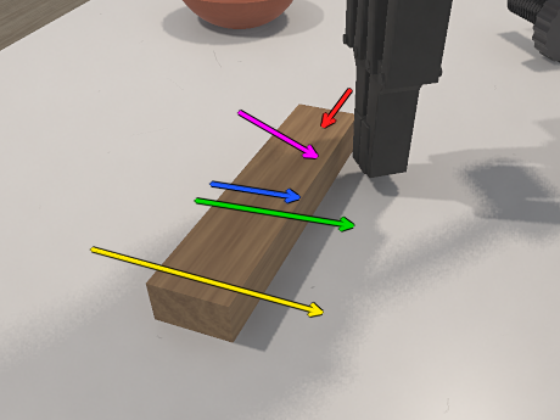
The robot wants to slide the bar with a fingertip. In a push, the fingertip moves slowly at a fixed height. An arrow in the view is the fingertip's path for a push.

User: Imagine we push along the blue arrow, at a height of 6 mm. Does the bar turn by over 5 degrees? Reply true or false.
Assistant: true
